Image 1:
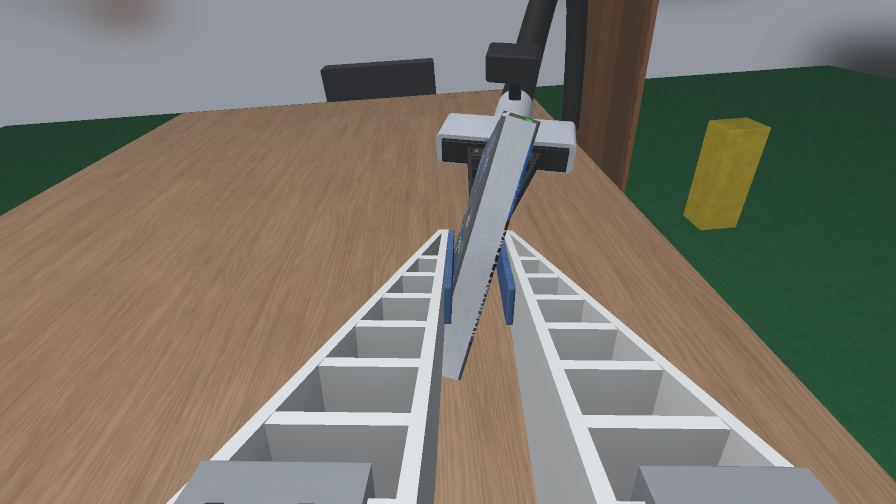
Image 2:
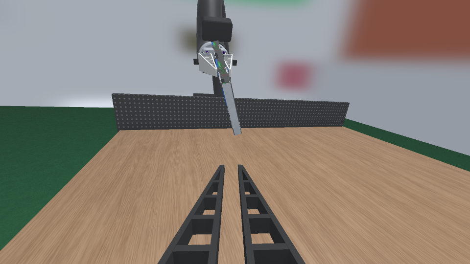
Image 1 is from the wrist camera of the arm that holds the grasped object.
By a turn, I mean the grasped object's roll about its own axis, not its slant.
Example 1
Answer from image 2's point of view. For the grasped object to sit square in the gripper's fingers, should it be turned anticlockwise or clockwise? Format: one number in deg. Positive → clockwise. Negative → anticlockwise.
16
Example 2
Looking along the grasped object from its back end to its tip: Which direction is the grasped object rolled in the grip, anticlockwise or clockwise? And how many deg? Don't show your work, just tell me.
clockwise, 16°
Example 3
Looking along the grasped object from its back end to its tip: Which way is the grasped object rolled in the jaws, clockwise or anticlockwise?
clockwise
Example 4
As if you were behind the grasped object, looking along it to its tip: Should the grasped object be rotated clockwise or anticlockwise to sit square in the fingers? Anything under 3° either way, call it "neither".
anticlockwise
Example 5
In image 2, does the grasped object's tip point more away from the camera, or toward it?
toward
